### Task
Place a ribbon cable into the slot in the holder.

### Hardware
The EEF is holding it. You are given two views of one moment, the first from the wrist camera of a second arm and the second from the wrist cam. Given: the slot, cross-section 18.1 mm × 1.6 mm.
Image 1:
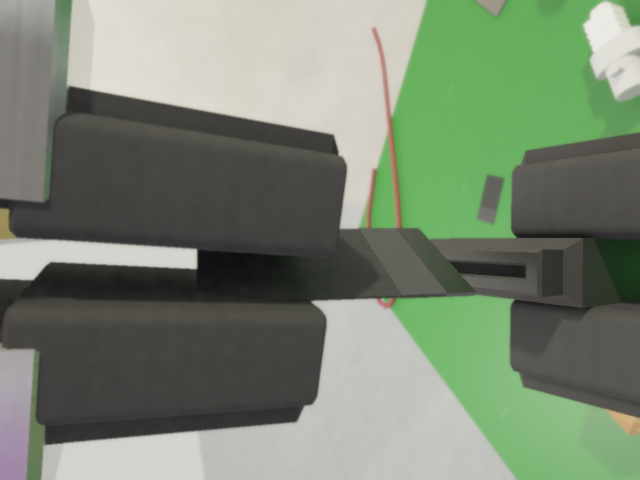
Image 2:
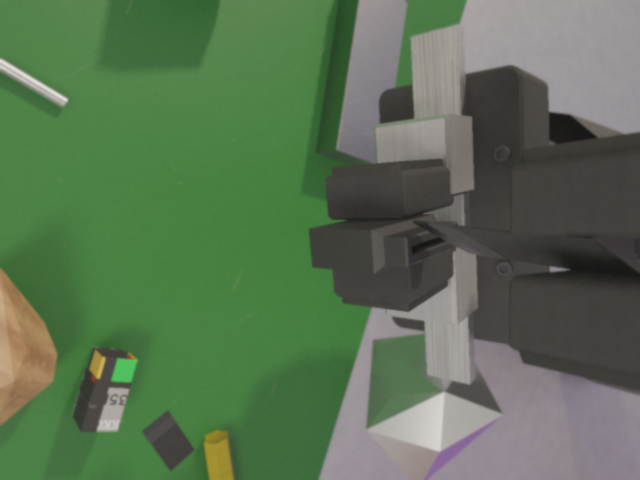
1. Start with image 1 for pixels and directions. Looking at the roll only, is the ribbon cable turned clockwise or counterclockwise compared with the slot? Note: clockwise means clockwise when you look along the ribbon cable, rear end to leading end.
Clockwise

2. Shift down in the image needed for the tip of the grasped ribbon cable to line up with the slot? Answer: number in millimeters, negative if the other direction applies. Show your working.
Leading end at (443, 258), slot at (463, 268)
Gap along the axis ≈ 2.4 mm
Pushed straight in, it lands at (455, 258)
Its miss has a component of 10.3 px up in the image
Scale that way ≈ 7.12 px/mm
Offset = 10.3 / 7.12 = 1.4 mm
So: 1.4

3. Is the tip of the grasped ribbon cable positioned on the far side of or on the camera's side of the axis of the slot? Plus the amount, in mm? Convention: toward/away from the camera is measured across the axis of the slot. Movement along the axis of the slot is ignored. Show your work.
Image 1: leading end at (443, 258), slot at (463, 268)
Image 2: leading end at (442, 237), slot at (435, 242)
Let g be the gap along the axis, d the offset away from image 1's camera, and s the offset downward in image 1
s ≈ -1.4 mm
In image 1 it looks 2.6 mm out along the axis: 0.63 g + 0.77 d + 0.01 s = 2.6
In image 2 it looks 1.4 mm out along the axis: 0.89 g - 0.45 d + 0.11 s = 1.4
Solving: g = 2.4 mm, d = 1.4 mm
So: 1.4 mm to the far side

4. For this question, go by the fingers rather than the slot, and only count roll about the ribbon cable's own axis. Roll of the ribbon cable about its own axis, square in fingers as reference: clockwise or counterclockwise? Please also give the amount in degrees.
21 deg clockwise

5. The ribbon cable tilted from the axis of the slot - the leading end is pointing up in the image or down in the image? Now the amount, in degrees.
0 deg

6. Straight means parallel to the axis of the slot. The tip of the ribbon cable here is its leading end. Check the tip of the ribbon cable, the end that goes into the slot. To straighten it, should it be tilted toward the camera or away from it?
Away from it

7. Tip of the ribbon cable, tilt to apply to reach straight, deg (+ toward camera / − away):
-18°

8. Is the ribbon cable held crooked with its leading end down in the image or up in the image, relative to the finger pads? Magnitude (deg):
5 deg up
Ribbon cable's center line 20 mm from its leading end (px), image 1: (303, 260)
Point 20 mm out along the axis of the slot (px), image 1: (348, 271)
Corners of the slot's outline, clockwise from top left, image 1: (416, 260), (524, 265), (524, 278), (416, 270)
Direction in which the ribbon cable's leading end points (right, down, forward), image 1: [0.97, 0.00, 0.26]
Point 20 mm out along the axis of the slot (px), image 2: (539, 247)
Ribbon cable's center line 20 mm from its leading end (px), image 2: (534, 250)
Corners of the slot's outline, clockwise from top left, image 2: (412, 246), (454, 232), (455, 239), (412, 254)
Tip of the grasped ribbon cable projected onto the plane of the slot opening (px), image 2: (431, 237)

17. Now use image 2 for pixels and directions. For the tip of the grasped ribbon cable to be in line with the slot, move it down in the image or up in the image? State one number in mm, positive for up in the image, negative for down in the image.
-1.1

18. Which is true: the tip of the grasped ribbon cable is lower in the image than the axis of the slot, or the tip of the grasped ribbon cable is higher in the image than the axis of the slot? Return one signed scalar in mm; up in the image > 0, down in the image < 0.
1.1
